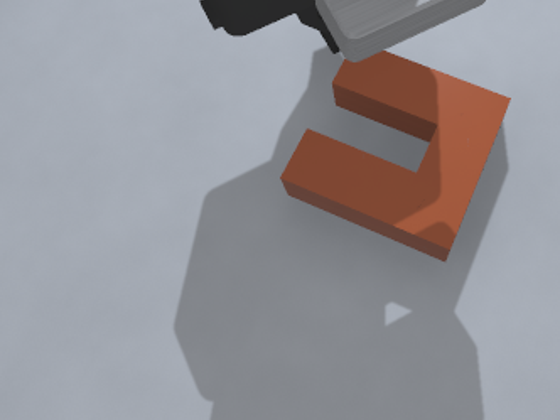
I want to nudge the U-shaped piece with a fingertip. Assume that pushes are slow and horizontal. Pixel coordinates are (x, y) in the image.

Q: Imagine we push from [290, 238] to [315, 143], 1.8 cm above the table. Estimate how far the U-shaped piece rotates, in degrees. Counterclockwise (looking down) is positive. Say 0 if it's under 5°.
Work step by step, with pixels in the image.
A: In the image, it goes mostly up.
The center of mass is at [406, 149].
The push's line passes left of the center of mass.
Pushing up, left of the center of mass, turns it clockwise.
Answer: -28
